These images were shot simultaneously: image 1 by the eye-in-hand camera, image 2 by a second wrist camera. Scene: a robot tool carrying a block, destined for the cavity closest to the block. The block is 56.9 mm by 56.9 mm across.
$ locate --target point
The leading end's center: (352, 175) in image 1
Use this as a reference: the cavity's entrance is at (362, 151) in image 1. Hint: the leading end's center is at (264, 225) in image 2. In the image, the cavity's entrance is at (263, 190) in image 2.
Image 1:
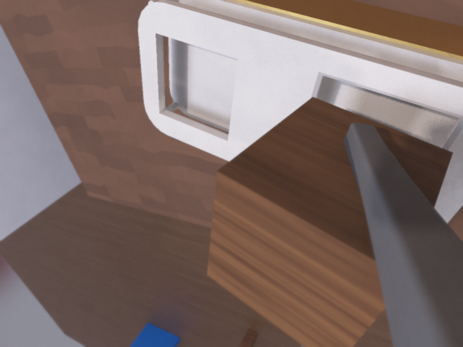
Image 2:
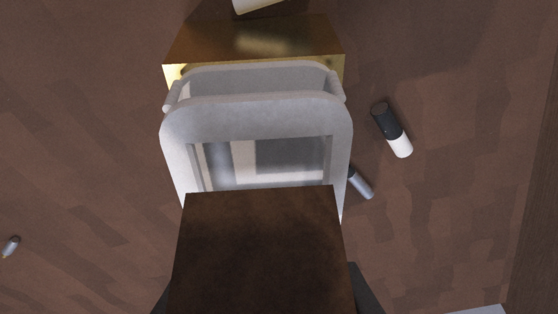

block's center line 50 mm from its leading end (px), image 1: (303, 243)
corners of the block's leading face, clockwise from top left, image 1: (313, 96), (453, 152), (388, 246), (285, 190)
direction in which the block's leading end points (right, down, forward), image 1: [0.59, -0.48, 0.65]
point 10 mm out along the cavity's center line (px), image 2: (264, 205)
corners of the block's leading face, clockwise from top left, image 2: (185, 192), (332, 184), (323, 249), (213, 255)
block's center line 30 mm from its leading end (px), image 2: (265, 293)
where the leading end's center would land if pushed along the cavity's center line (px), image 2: (263, 190)
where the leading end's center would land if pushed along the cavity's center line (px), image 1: (361, 151)
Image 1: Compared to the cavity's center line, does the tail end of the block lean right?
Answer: no
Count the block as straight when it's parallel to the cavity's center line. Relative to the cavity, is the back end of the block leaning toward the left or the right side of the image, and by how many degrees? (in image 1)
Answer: Toward the left side, 8 degrees
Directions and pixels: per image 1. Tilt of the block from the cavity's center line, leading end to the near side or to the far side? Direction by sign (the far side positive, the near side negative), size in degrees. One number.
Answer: 1
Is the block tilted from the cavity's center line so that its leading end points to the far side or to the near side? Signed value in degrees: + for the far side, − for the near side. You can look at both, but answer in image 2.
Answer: -8
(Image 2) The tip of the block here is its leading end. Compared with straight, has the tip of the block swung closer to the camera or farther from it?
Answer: closer
